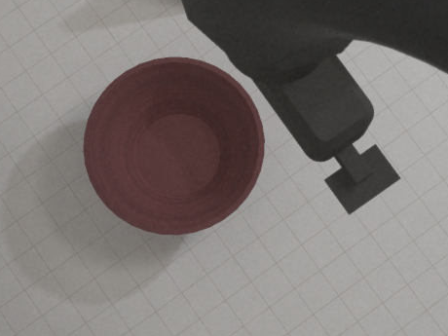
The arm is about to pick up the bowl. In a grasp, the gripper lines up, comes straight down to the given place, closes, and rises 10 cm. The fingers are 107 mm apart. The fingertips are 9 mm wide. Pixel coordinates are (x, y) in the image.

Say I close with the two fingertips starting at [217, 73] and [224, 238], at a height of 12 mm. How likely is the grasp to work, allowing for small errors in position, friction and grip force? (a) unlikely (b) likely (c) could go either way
c
